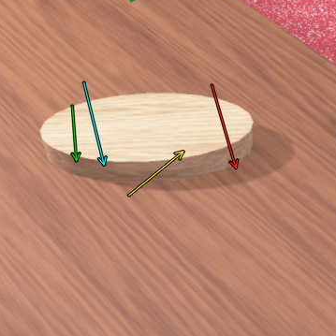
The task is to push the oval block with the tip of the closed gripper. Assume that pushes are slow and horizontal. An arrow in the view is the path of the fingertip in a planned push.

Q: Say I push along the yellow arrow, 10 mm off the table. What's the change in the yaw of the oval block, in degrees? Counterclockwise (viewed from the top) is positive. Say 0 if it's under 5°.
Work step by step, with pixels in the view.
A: The push goes from [128, 195] to [183, 151].
In the view, it goes mostly right.
The center of mass is at [147, 137]. Projected to the push's height, it's at [148, 141].
The push's line passes below the center of mass.
Pushing right, below the center of mass, turns it counterclockwise.
Answer: 23
